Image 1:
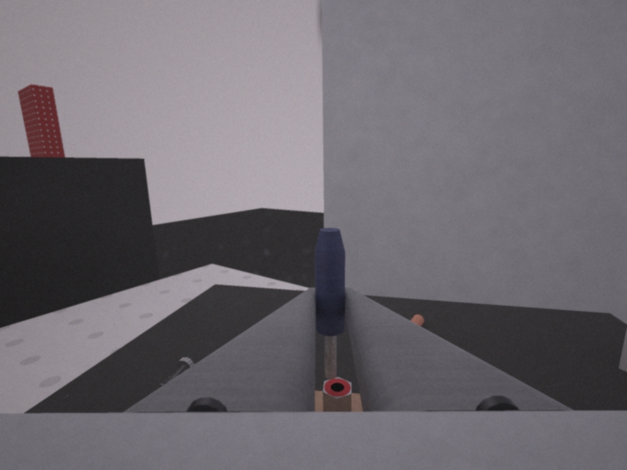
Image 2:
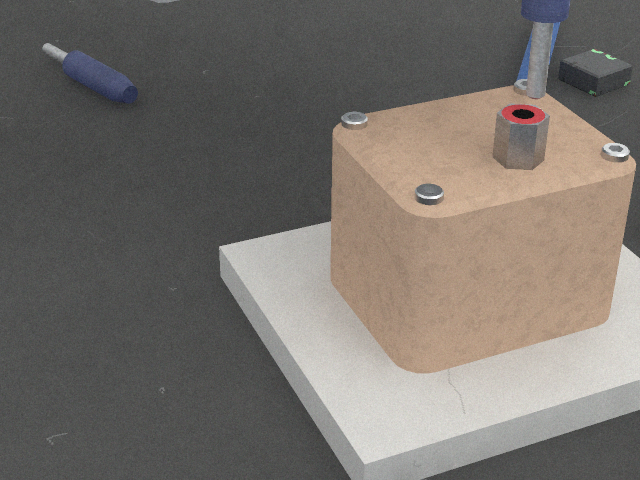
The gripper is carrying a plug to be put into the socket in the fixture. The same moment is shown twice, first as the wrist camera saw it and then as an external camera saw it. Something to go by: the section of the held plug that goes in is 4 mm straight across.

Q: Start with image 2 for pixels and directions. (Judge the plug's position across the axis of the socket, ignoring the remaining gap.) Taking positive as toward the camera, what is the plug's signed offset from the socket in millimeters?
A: -1.2 mm
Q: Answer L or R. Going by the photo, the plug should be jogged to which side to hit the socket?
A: L
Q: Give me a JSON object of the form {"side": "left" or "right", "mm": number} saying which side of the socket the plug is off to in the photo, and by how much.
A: {"side": "right", "mm": 2.0}
